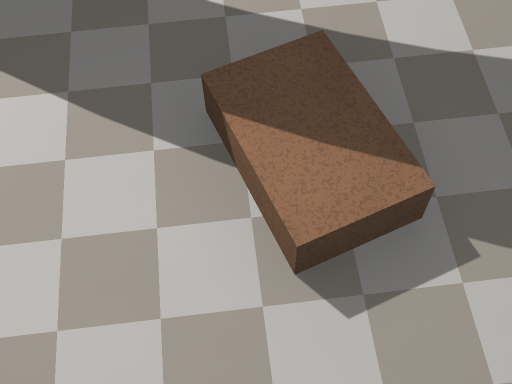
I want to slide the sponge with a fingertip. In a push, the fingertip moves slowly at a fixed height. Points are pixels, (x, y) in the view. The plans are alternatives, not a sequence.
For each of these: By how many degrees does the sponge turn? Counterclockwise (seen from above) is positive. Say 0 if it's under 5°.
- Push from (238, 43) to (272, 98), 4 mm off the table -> 0
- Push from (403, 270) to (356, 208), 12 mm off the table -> 0
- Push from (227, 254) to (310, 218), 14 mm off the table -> 18
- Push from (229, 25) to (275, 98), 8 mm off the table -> 0
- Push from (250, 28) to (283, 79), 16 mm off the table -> 0
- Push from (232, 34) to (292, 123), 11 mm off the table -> 0
